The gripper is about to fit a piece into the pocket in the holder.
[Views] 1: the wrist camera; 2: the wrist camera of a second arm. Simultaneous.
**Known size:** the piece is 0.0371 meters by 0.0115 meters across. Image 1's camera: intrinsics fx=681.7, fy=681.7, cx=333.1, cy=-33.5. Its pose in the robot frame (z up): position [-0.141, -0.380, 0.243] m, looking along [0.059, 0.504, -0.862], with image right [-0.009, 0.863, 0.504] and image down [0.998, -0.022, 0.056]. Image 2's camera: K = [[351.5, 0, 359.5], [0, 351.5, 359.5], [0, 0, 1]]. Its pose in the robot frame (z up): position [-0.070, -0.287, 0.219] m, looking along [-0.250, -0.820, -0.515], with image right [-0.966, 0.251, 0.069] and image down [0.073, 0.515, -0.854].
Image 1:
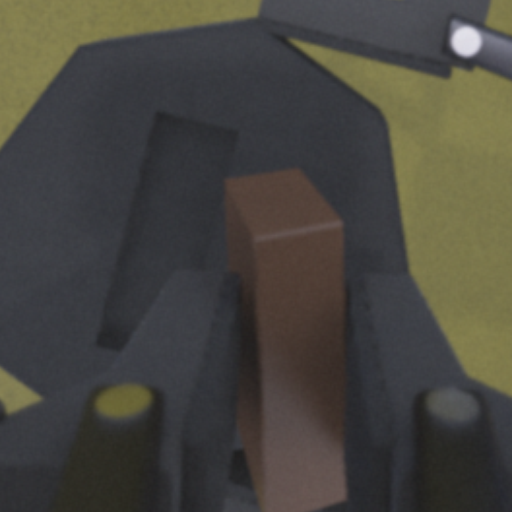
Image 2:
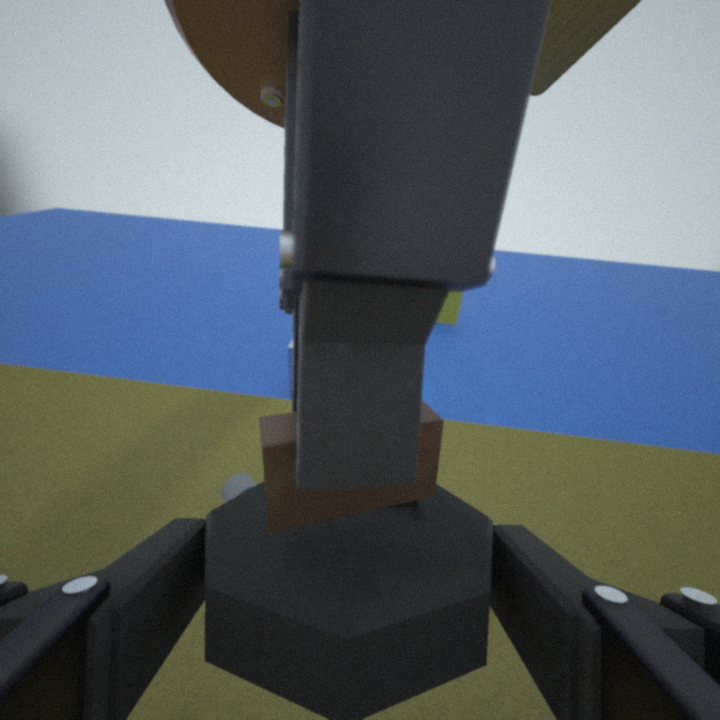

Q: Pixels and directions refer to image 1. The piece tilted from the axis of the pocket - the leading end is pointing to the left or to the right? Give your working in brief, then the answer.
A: Leading end at (266, 290)
20 mm back along its center line: (303, 371)
If it were straight, that would be at (257, 362)
The difference has a component of 47.7 px to the right
At about 7.97 px/mm, that's 47.7 / 7.97 = 6.0 mm
Its back end leans asin(6.0 / 20) = 17° that way, so its leading end points to the left
Final answer: Left
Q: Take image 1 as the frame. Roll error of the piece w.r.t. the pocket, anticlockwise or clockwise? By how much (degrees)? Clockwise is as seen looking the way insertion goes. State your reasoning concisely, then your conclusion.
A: Across its leading end, its midline runs from (229, 298) to (302, 283)
Matched to the pocket, that would run from (230, 287) to (301, 294)
So it's rolled about 17° anticlockwise
Final answer: Anticlockwise, 17°
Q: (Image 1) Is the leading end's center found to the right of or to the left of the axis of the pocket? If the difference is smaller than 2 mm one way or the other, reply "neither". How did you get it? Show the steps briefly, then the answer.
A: Leading end at (266, 290), pocket at (167, 237)
Gap along the axis ≈ 10.8 mm
Pushed straight in, it lands at (270, 262)
Its miss has a component of 105.5 px to the right
Scale that way ≈ 5.93 px/mm
Offset = 105.5 / 5.93 = 17.8 mm
Final answer: Right
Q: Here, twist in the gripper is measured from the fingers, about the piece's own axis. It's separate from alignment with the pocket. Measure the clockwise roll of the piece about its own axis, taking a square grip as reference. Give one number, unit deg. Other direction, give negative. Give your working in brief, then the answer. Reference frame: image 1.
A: Across its leading end, its midline runs from (229, 298) to (302, 283)
Square in the fingers, that would run from (229, 296) to (302, 286)
So it's rolled about 4° anticlockwise
Final answer: -4
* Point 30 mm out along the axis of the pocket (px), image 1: (118, 326)
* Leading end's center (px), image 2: (350, 496)
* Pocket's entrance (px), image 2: (350, 506)
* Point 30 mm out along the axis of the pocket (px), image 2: (353, 400)
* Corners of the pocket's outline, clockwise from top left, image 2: (284, 493), (417, 496), (426, 520), (272, 517)
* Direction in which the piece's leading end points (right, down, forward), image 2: [-0.02, 0.94, 0.34]
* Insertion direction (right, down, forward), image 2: [-0.03, 1.00, 0.05]
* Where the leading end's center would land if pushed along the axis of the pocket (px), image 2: (349, 542)
